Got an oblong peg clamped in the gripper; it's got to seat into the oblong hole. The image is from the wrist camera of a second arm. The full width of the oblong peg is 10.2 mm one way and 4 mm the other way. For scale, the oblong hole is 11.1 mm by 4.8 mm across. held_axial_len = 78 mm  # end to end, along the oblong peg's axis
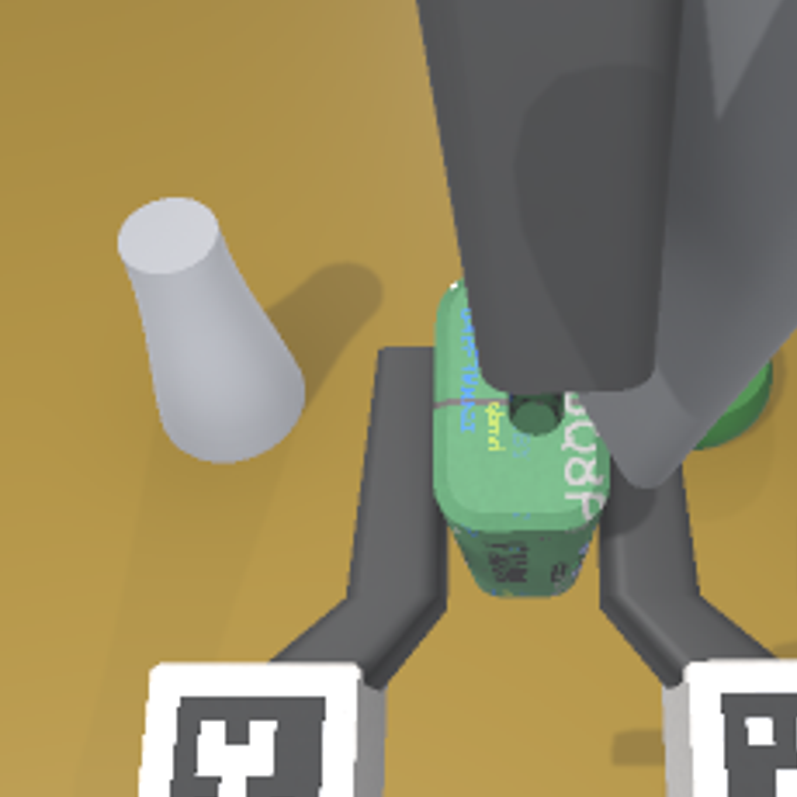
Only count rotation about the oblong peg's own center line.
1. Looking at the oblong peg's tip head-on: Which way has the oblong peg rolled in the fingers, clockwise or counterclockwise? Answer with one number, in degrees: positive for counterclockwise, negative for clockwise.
-28
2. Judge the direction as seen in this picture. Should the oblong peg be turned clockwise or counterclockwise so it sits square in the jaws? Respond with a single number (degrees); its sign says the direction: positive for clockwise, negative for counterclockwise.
28
